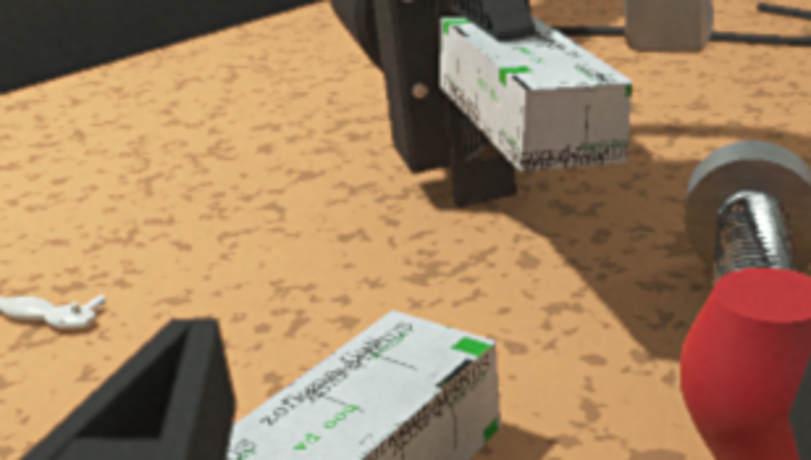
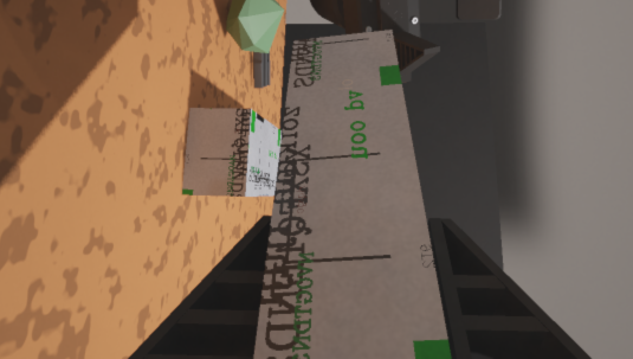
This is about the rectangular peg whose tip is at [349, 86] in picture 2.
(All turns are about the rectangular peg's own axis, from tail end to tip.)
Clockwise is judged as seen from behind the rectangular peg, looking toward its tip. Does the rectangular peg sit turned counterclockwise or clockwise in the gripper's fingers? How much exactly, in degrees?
8° counterclockwise

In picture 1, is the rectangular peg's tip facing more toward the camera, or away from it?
Toward

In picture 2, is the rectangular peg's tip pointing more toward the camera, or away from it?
Away

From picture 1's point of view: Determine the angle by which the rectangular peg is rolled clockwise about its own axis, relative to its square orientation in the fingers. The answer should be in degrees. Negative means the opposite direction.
+8
